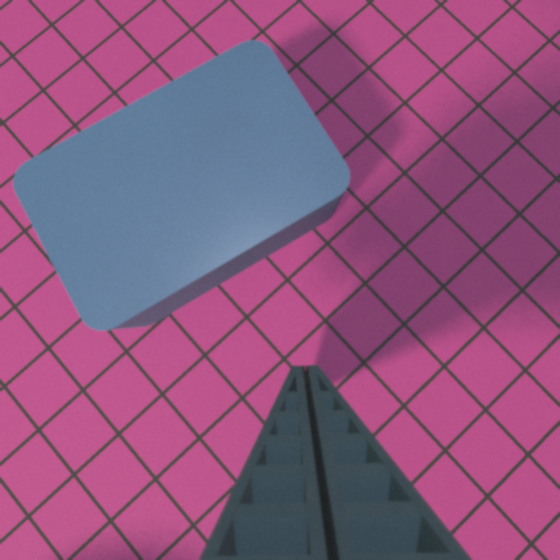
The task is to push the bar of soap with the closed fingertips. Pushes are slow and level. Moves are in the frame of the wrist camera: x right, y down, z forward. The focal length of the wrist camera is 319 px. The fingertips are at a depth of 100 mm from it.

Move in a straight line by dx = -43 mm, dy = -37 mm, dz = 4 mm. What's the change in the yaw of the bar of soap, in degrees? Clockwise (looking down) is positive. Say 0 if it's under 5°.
19
